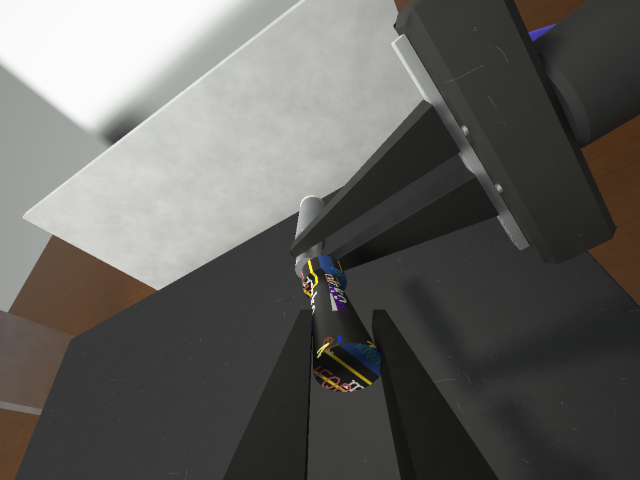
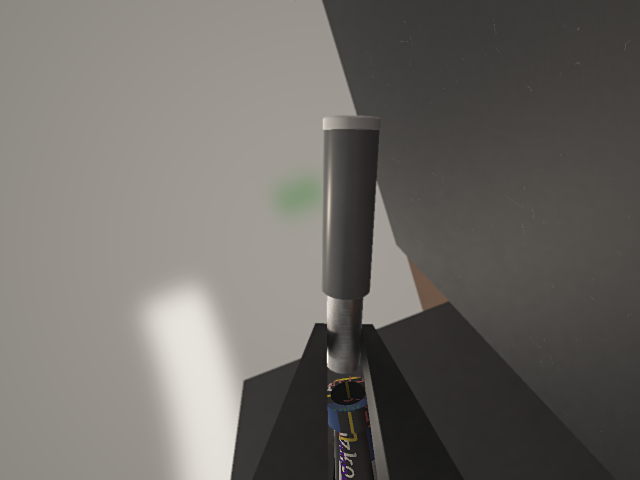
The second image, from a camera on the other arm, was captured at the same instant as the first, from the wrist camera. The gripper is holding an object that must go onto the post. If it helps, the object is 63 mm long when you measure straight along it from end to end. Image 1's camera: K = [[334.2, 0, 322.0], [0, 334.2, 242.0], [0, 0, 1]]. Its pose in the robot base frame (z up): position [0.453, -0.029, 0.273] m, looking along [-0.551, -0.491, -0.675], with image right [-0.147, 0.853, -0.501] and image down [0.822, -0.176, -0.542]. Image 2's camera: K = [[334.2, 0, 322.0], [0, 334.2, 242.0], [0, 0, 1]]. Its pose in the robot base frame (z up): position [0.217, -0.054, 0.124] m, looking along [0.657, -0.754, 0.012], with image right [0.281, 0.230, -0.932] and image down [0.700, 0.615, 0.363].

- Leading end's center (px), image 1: (321,272)
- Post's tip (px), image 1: (308,269)
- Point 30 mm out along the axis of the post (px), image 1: (306,300)
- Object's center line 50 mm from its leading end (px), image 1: (341,342)
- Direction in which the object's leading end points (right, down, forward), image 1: [-0.17, -0.52, 0.84]
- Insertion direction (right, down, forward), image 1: [-0.01, -0.44, 0.90]
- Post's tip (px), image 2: (342,362)
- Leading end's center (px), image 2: (348,392)
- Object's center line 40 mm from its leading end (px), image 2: (360,466)
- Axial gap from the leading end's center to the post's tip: 9.7 mm
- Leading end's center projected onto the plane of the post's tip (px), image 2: (348,374)
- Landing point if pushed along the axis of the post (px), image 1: (321,264)

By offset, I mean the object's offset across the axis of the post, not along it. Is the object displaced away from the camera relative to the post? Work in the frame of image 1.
No

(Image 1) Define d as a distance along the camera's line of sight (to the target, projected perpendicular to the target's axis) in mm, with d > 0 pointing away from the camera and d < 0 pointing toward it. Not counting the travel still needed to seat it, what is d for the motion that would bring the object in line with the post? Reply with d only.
3.7

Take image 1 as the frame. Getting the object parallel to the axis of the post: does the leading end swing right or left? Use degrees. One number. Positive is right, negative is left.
+9.9

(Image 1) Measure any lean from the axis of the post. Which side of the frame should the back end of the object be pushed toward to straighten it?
Left

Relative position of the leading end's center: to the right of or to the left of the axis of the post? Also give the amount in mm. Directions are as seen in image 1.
Right, 7.5 mm

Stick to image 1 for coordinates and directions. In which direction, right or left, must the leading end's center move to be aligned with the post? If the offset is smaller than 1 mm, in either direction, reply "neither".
Left

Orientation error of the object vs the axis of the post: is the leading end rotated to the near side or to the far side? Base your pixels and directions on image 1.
Near side

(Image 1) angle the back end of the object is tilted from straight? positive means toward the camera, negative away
-5.4°

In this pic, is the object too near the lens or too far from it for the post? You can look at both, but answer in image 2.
Too near

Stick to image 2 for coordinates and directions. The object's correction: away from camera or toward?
Away from the camera.
